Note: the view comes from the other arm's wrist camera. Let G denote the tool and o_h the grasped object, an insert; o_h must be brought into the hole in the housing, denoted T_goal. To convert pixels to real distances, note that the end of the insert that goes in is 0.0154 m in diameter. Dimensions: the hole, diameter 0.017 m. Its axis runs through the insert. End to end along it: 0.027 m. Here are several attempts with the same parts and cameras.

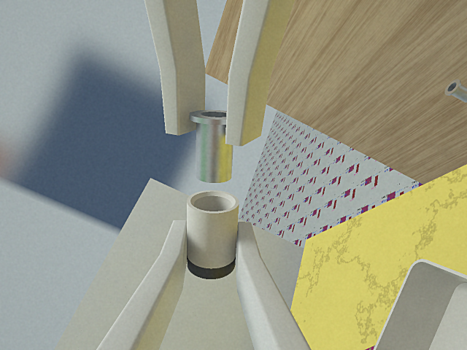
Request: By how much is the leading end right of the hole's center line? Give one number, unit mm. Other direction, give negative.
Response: 0.0
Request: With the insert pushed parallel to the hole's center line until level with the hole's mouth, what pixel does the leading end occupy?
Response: (213, 200)

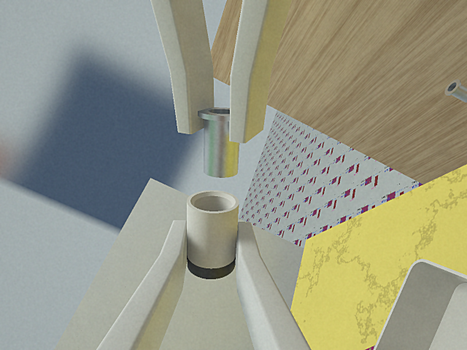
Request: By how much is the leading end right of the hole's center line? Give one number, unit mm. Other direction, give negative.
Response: 2.9
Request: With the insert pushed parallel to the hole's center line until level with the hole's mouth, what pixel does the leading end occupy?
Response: (219, 196)

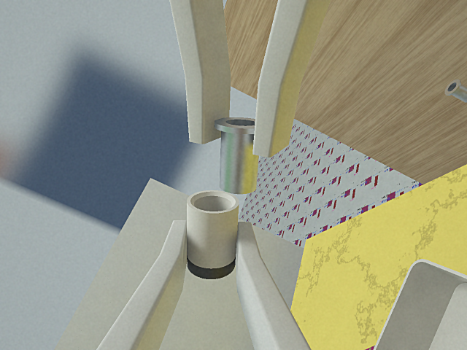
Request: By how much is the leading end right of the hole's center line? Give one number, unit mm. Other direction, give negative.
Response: 10.3
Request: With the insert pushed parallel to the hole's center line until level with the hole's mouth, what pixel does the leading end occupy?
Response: (236, 208)

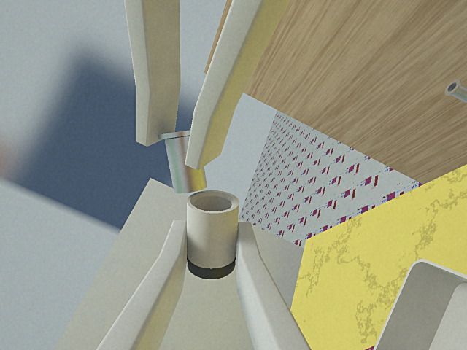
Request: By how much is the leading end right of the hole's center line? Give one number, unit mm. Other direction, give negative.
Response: -10.1
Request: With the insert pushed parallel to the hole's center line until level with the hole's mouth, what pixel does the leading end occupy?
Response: (190, 193)

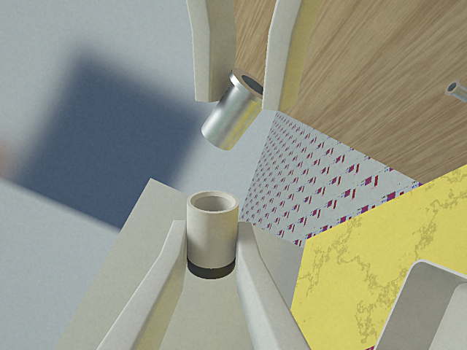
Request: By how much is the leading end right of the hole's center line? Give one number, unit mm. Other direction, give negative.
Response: 1.0
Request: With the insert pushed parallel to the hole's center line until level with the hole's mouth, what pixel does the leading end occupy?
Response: (215, 199)

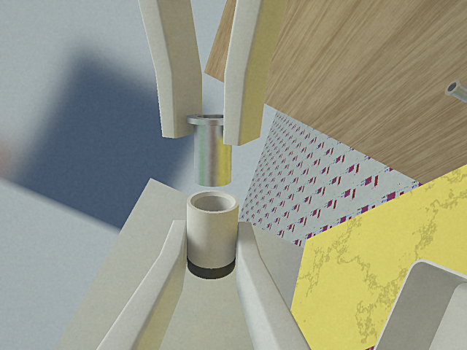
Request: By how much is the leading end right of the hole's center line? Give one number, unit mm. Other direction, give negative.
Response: -0.3
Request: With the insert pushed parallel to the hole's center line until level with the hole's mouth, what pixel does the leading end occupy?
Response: (212, 205)

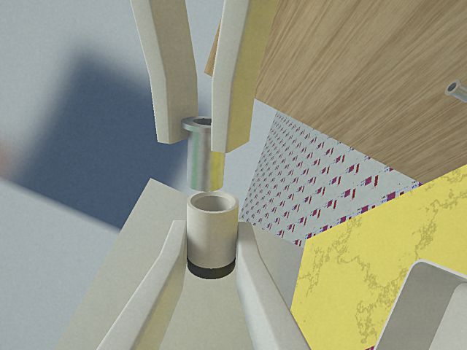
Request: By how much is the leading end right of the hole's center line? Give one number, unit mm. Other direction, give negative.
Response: -3.7
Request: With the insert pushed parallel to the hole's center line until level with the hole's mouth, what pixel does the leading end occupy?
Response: (204, 203)

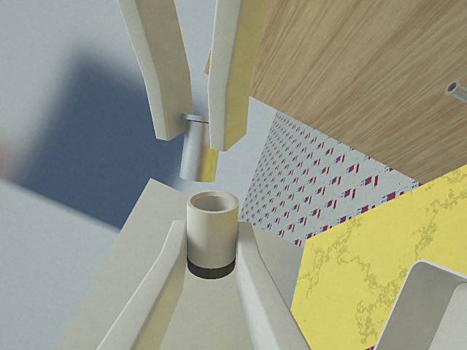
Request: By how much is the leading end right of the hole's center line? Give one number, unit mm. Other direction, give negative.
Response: -7.1
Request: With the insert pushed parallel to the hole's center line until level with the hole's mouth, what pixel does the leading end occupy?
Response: (197, 198)
